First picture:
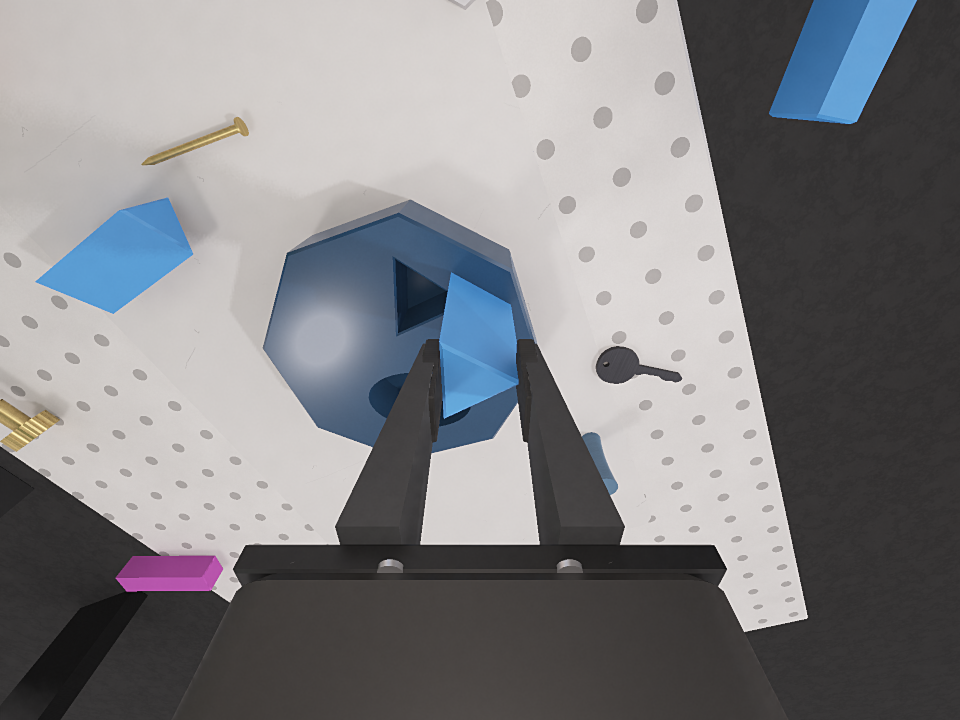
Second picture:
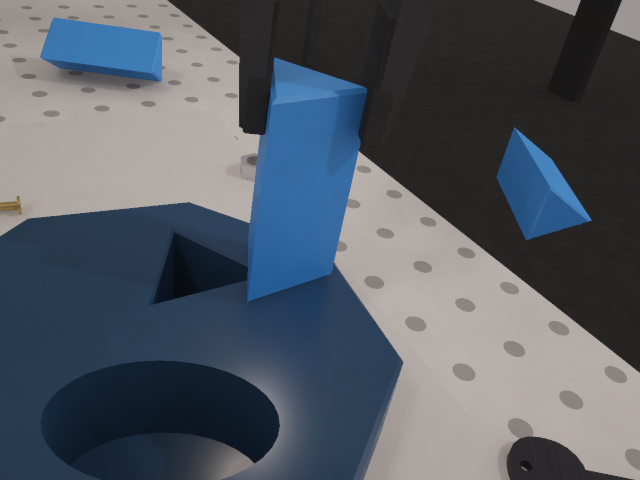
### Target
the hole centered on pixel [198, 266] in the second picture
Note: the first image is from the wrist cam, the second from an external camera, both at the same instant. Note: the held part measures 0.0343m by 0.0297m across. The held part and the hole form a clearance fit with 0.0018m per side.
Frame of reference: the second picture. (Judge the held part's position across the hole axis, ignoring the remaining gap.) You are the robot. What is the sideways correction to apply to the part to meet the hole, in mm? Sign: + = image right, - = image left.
-26.9 mm
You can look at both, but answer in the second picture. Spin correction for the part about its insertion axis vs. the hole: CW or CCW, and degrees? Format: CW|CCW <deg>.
CW 3.9
